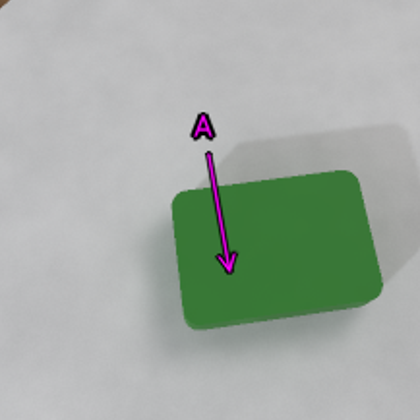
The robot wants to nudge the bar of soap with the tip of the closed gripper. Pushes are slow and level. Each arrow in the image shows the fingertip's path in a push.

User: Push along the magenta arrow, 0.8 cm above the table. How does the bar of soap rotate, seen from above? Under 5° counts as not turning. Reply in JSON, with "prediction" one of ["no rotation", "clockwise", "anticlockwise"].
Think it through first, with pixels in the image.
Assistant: The push goes from (208, 153) to (229, 270).
In the image, it goes mostly down.
The center of mass is at (272, 248).
The push's line passes left of the center of mass.
Pushing down, left of the center of mass, turns it counterclockwise.
Answer: {"prediction": "anticlockwise"}
